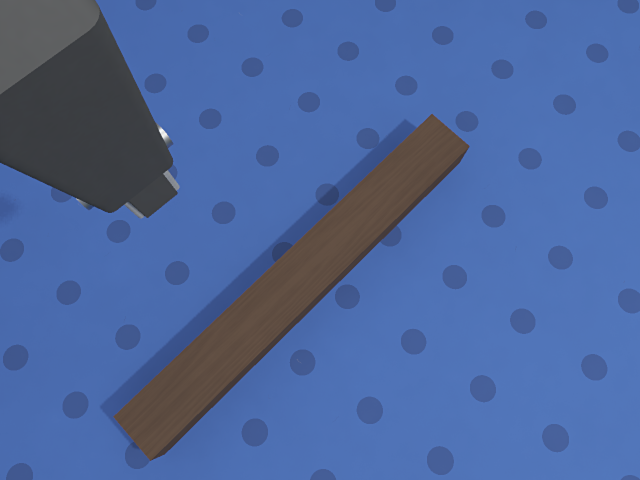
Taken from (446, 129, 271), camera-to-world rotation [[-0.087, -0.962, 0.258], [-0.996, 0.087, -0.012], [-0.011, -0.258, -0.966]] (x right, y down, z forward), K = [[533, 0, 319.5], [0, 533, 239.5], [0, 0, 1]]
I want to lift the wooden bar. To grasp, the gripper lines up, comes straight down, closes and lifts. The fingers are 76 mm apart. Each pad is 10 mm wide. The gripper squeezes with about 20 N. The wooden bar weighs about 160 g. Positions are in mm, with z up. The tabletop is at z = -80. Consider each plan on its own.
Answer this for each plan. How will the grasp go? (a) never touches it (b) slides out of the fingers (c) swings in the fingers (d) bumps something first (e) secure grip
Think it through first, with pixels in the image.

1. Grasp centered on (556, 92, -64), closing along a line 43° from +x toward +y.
Open fingertips: (323, 170) and (411, 242)
Their height above the table: 16 mm
Way in: clear.
The fingers overlap it by 13 mm from their tips.
Width at the pads: 33 mm
Once gripped, the pads press on it head-on.
Weight: about 160 g
Center of mass: (303, 277), 63 mm horizontally from the middle of where it's gripped
The pads can hold that.
Answer: e

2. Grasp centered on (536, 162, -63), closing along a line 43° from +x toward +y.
Open fingertips: (221, 207) and (306, 282)
Their height above the table: 17 mm
Way in: a finger hits the wooden bar at (313, 272).
Answer: d
